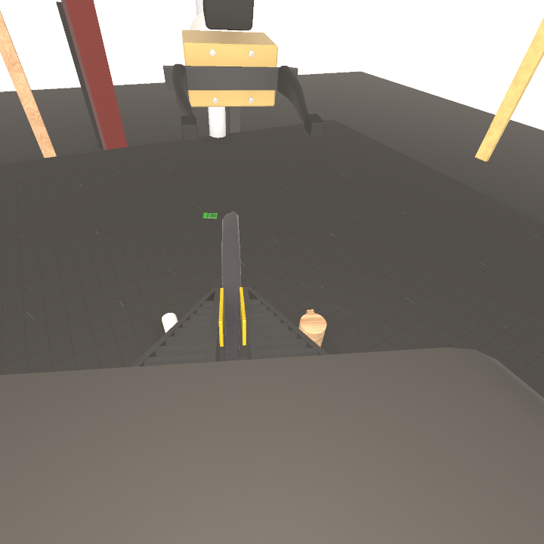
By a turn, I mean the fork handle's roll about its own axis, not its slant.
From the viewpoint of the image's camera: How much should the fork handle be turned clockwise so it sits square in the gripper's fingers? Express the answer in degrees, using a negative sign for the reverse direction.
29

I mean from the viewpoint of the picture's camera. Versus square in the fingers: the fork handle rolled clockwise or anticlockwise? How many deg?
anticlockwise, 29 degrees

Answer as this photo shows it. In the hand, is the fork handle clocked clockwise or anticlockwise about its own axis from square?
anticlockwise
